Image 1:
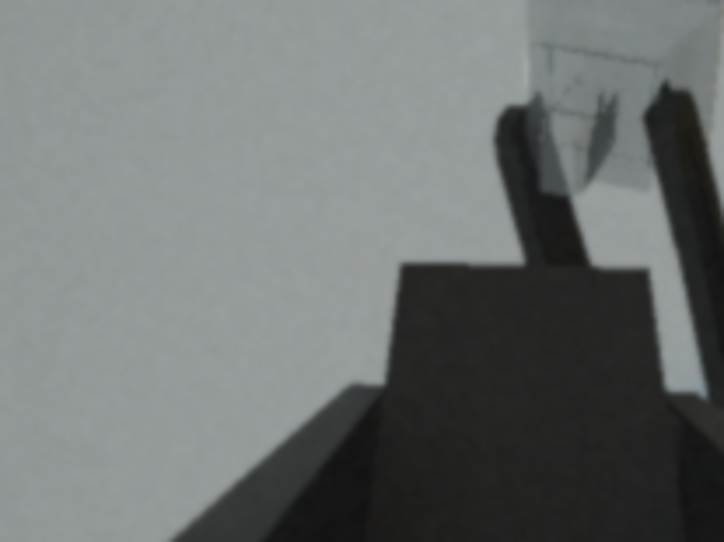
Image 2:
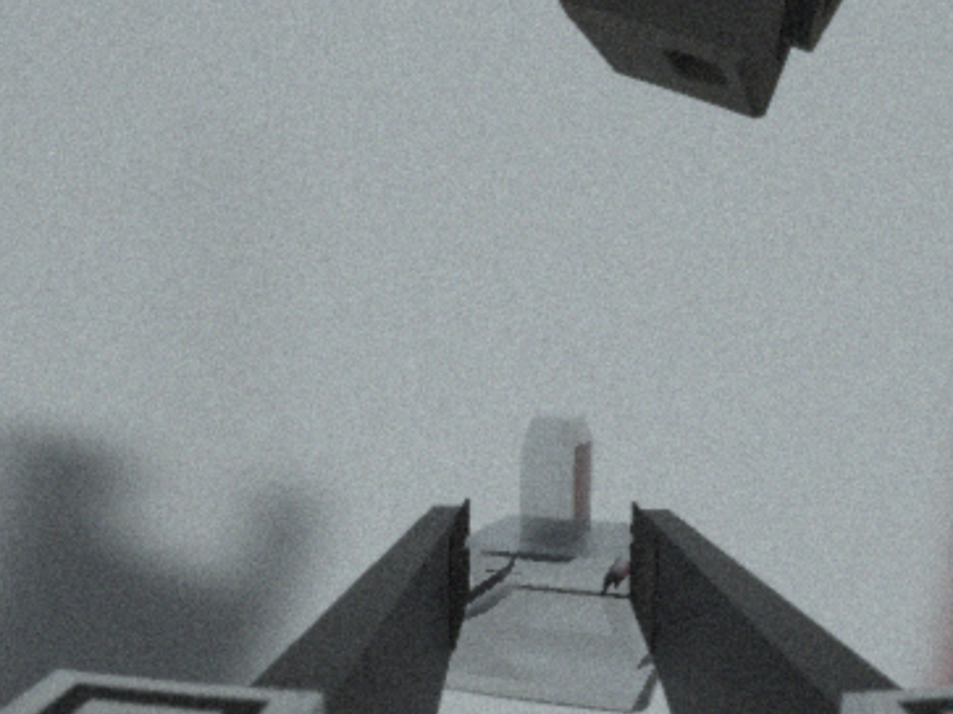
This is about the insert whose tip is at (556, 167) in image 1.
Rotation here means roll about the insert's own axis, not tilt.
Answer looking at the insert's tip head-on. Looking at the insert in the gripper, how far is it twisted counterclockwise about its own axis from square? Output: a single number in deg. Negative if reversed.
-17.3

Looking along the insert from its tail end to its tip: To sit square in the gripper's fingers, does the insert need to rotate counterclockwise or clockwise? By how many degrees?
Clockwise, 17.3 deg

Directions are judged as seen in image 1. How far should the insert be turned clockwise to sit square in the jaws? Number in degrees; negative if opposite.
-17.3
